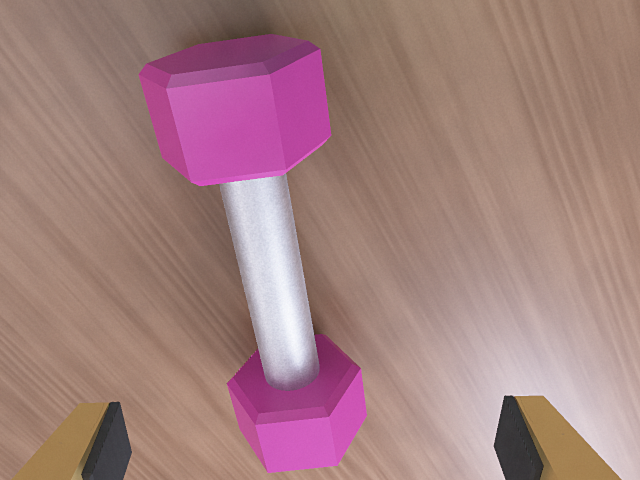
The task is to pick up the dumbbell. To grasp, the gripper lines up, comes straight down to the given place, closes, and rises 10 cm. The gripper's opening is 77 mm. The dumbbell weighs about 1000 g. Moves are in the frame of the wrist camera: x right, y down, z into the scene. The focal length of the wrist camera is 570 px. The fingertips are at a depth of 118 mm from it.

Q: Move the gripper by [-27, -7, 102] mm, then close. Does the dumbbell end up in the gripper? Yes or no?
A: No

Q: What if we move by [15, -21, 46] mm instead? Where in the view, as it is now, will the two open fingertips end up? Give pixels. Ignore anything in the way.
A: [233, 302] and [500, 299]
